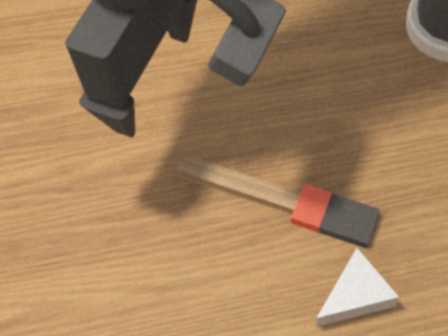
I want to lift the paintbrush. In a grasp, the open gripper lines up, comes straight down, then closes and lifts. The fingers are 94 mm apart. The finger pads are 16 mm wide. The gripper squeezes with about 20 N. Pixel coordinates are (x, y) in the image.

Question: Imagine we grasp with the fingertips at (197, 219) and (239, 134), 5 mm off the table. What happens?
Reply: It's held firmly, and lifts cleanly.
